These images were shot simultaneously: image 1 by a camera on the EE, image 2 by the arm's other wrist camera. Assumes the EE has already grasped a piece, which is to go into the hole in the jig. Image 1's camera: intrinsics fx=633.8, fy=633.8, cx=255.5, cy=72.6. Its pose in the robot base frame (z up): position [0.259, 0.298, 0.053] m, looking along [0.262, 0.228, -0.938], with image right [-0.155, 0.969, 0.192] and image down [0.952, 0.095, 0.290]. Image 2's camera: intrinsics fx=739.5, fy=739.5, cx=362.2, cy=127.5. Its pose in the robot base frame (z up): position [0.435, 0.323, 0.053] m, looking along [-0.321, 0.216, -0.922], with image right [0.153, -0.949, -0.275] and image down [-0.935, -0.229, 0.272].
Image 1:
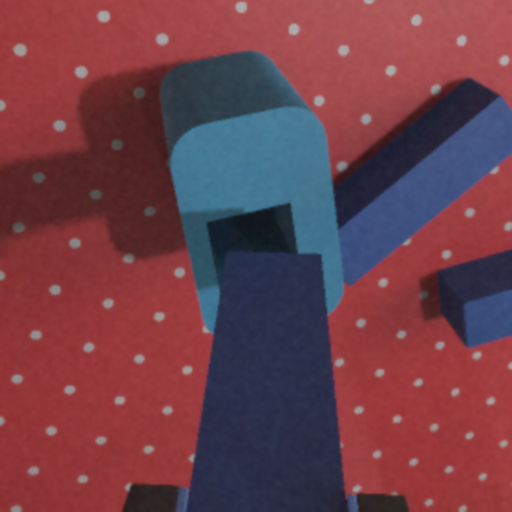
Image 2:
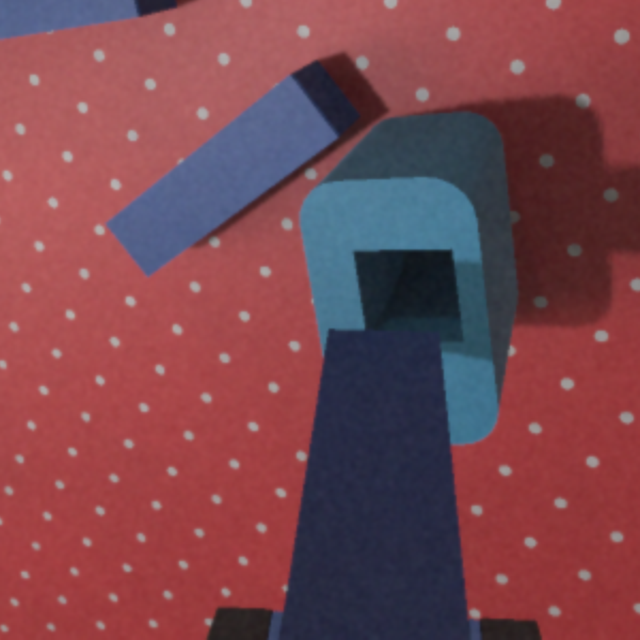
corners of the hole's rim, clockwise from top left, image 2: (352, 250), (452, 249), (464, 342), (367, 340)
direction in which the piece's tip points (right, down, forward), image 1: [0.04, -0.29, 0.96]
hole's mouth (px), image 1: (255, 249)
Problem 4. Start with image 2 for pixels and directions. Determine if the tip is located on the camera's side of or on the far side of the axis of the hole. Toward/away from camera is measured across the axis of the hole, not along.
far side
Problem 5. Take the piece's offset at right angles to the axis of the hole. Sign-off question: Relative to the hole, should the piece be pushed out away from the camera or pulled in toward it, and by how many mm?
In toward the camera, 3.8 mm
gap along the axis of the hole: 24.2 mm
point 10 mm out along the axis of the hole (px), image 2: (397, 319)
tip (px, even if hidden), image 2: (382, 376)
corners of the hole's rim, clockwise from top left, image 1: (205, 222), (290, 202), (301, 274), (220, 294)
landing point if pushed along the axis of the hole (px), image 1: (253, 235)
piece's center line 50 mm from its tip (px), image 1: (267, 494)
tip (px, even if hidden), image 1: (273, 291)
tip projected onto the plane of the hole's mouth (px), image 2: (409, 313)
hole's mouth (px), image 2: (408, 296)
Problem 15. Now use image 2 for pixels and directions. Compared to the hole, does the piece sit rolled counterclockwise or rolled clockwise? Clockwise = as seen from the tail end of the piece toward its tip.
clockwise
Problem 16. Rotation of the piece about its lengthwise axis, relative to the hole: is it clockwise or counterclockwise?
clockwise
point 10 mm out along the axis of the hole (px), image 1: (262, 271)
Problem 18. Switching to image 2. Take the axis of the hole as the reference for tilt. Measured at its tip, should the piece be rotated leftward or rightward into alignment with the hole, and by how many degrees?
Rightward, 13°
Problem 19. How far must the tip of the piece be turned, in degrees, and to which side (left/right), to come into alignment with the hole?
13 degrees, right
